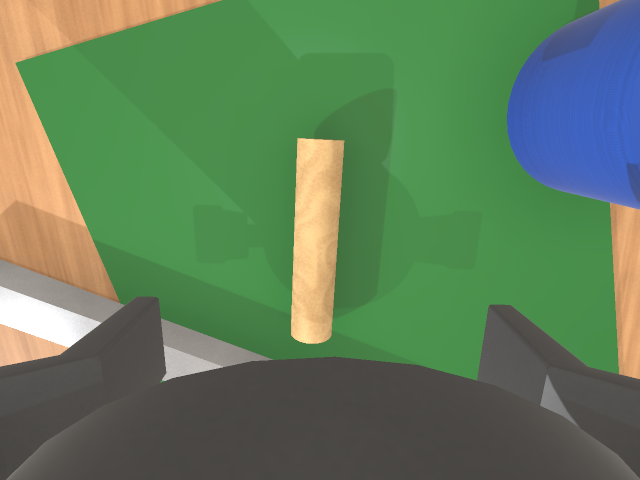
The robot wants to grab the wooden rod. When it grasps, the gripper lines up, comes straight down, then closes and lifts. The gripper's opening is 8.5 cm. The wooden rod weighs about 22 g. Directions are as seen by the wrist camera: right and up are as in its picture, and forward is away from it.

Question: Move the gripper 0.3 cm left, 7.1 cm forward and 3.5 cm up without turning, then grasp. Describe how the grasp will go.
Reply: The fingers miss it, and close on air.

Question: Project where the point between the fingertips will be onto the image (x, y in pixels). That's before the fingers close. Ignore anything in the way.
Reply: [314, 221]
